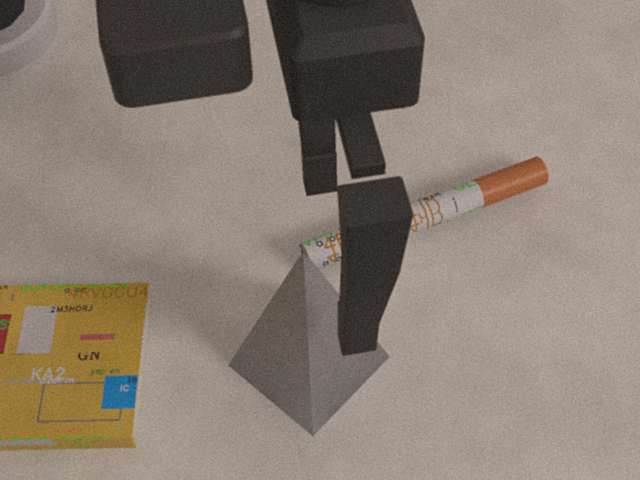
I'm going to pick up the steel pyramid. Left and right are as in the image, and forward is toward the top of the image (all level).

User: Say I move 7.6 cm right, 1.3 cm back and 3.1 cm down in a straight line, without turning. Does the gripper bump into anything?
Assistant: No.
